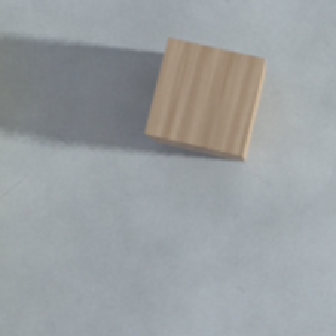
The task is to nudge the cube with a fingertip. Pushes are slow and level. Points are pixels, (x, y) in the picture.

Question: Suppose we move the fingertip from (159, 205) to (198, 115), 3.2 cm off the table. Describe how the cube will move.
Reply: It slides along with almost no turn.
